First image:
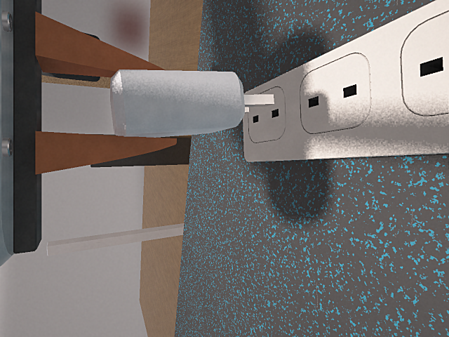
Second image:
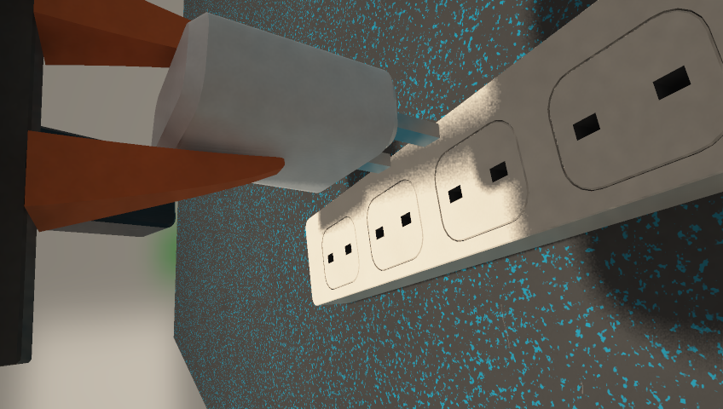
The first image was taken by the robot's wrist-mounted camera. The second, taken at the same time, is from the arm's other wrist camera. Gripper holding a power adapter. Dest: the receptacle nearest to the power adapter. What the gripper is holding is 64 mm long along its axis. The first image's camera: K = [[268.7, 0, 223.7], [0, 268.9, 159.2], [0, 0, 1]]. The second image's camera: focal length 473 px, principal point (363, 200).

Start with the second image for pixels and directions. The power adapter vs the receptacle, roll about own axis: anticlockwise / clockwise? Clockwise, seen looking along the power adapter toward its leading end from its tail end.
clockwise
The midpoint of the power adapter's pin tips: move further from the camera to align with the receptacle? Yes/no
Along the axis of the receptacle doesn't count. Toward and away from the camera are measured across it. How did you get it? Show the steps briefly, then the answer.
The second image: leading end at (407, 151), receptacle at (475, 183)
The first image: leading end at (257, 105), receptacle at (330, 97)
Let g be the gap along the axis, d the offset away from the second image's camera, and s the offset downward in the second image
s ≈ -8.4 mm
In the second image it looks 19.2 mm out along the axis: 0.74 g + 0.67 d + 0.02 s = 19.2
In the first image it looks 31.0 mm out along the axis: 0.67 g - 0.74 d - 0.07 s = 31.0
Solving: g = 34.8 mm, d = -9.6 mm
Answer: yes
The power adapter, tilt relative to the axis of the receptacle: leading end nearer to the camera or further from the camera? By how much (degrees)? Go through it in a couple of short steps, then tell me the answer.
Leading end at (407, 151)
50 mm back along its center line: (231, 110)
If it were straight, that would be at (227, 134)
The difference has a component of 1.4 px nearer to the camera
At about 1.01 px/mm, that's 1.4 / 1.01 = 1.4 mm
Its tail end leans asin(1.4 / 50) = 2° that way, so its leading end points further from the camera
Answer: 2° further
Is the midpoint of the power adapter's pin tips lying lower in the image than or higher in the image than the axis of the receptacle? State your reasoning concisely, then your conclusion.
Leading end at (407, 151), receptacle at (475, 183)
Gap along the axis ≈ 34.6 mm
Pushed straight in, it lands at (498, 159)
Its miss has a component of 26.0 px toward the top of the picture
Scale that way ≈ 3.08 px/mm
Offset = 26.0 / 3.08 = 8.4 mm
Answer: higher
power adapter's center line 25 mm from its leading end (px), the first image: (208, 106)
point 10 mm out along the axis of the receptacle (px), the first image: (315, 95)
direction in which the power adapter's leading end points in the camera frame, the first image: [0.91, -0.11, 0.39]
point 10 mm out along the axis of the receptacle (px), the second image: (452, 182)
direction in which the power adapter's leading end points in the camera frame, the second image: [0.85, 0.13, 0.51]
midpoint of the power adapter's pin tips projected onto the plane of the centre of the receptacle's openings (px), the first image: (312, 109)
